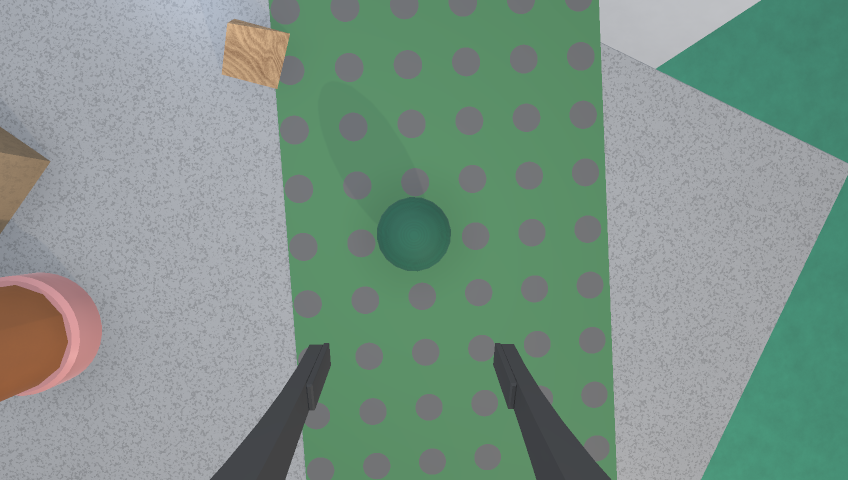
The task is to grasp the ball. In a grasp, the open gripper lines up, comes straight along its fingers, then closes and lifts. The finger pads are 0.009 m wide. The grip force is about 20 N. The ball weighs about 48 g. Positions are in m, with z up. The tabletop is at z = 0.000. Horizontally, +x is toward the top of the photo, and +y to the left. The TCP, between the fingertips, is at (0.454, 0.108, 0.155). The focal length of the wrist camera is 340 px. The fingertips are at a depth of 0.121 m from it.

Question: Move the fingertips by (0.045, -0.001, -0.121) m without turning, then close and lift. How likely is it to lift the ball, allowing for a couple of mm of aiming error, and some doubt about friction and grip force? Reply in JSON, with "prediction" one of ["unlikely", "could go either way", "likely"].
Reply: {"prediction": "likely"}

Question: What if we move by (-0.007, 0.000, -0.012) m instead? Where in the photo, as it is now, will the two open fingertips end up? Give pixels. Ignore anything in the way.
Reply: (338, 358) and (486, 358)

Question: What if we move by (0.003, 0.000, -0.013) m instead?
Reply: (338, 334) and (486, 334)

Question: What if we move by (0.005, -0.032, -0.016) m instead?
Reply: (420, 326) and (562, 326)

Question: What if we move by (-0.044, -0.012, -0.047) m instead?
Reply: (377, 405) and (493, 405)

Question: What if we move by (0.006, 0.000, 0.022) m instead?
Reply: (311, 359) and (511, 359)

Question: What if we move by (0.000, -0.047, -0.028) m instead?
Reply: (453, 328) and (583, 328)

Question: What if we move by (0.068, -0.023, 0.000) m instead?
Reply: (395, 159) and (560, 162)

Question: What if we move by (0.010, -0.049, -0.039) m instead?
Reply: (454, 301) and (576, 301)
